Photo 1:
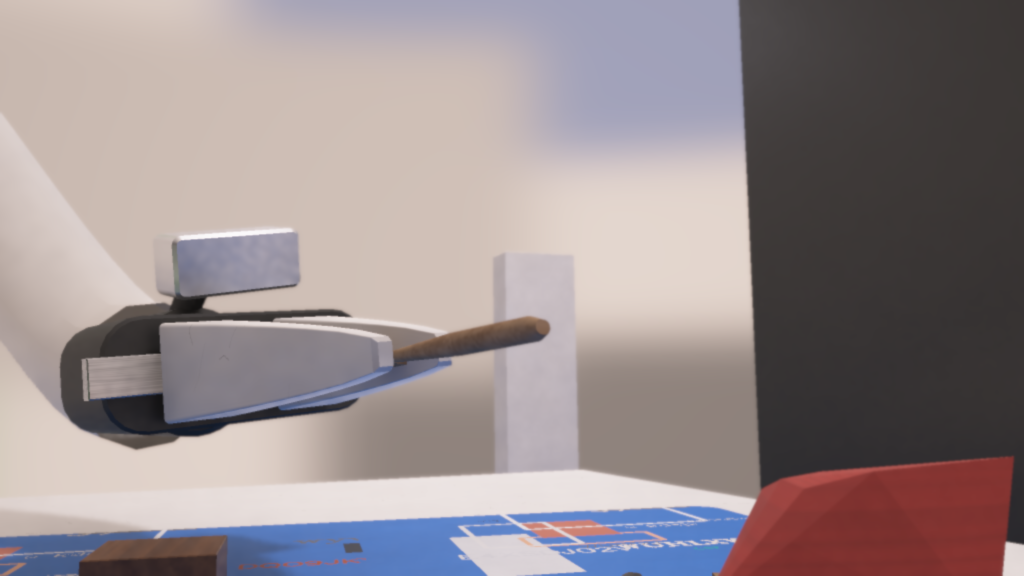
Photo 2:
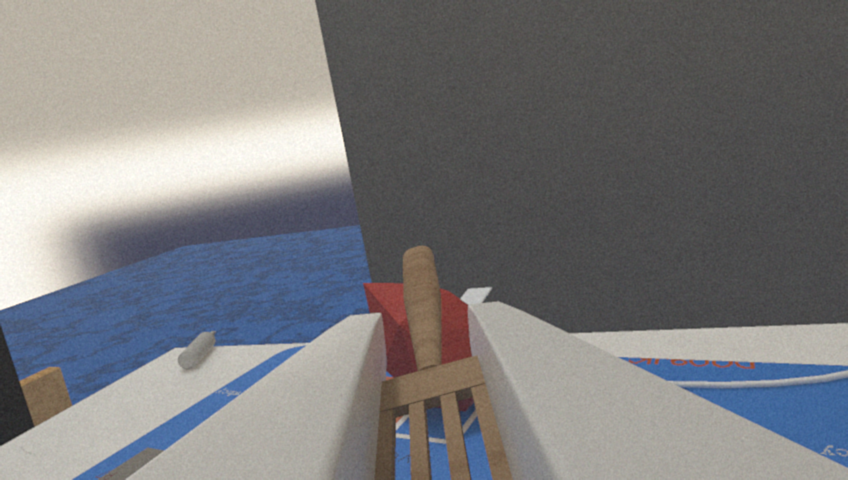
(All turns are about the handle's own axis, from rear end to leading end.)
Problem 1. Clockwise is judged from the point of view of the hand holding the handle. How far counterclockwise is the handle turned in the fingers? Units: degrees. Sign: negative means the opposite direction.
+11
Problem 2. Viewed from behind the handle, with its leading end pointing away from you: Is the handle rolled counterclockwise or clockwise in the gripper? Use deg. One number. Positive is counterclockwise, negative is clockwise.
+11
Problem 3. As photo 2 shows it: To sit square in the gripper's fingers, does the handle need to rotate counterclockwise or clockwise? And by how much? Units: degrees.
Clockwise, 11°
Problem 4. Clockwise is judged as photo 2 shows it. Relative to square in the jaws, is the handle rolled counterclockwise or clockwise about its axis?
Counterclockwise
